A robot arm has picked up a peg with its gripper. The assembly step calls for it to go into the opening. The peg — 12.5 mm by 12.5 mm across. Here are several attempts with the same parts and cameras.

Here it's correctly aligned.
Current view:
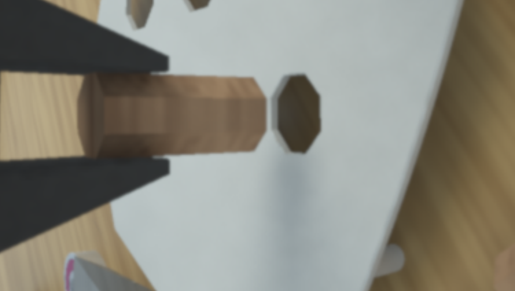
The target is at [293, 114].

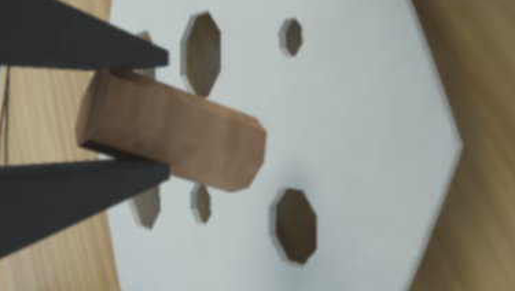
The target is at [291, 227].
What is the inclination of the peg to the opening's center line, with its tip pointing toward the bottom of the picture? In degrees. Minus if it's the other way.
18
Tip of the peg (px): [243, 155]

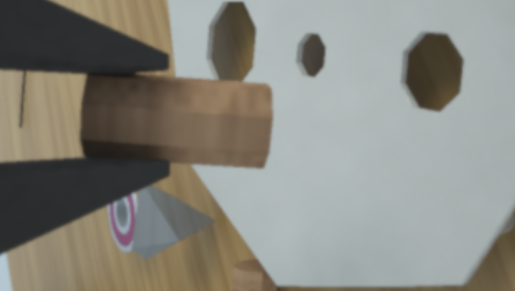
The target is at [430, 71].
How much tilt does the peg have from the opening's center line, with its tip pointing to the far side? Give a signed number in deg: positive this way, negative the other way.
-28
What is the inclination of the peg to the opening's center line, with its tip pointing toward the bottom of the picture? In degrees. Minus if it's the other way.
3
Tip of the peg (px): [265, 125]

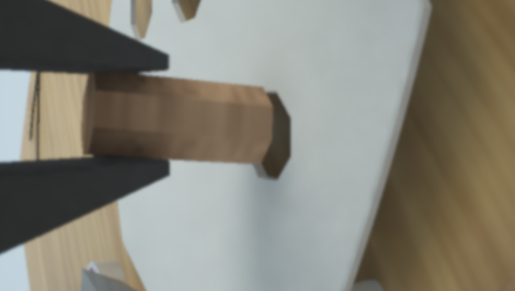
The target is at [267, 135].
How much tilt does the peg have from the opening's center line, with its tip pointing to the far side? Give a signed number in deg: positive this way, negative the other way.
-4
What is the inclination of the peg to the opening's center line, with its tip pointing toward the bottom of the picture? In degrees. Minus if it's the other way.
5
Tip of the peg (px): [255, 126]

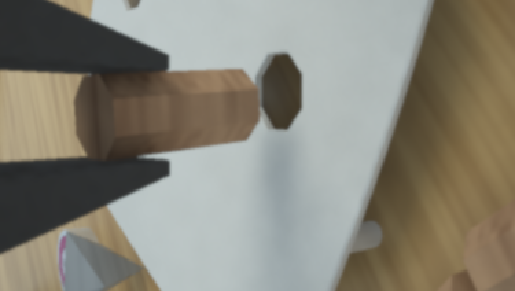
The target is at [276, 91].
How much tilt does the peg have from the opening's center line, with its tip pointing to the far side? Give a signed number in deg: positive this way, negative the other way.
9
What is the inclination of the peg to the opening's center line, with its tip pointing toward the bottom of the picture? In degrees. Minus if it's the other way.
-4
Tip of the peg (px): [234, 104]

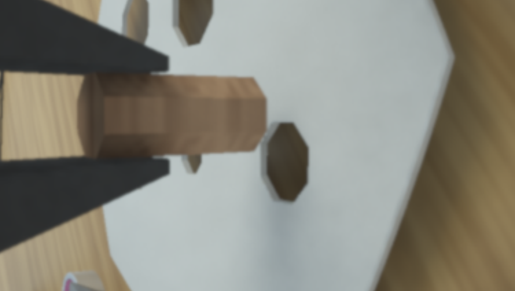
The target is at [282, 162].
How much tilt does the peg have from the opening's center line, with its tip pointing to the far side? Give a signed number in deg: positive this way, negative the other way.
1
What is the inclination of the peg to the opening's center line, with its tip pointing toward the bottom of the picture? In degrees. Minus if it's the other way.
-1
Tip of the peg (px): [245, 114]

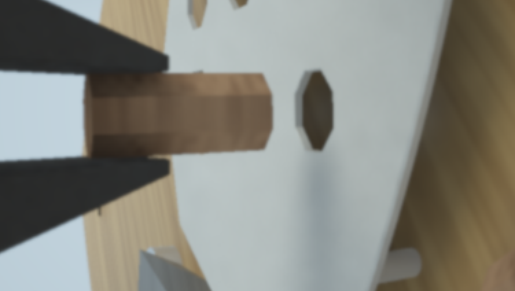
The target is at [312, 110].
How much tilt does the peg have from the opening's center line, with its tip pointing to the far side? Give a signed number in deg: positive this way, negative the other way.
0
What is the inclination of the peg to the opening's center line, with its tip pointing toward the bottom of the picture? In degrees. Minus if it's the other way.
-1
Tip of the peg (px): [257, 111]

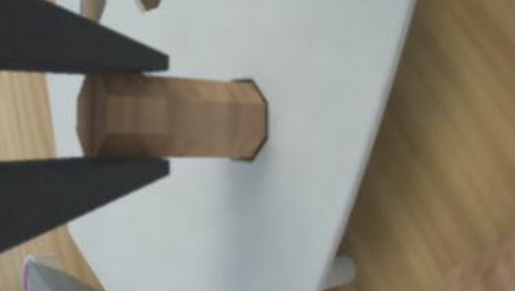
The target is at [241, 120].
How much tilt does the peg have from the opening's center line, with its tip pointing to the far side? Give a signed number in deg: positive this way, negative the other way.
-1
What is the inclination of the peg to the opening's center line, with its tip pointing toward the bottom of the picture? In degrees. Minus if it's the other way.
2
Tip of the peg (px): [242, 120]
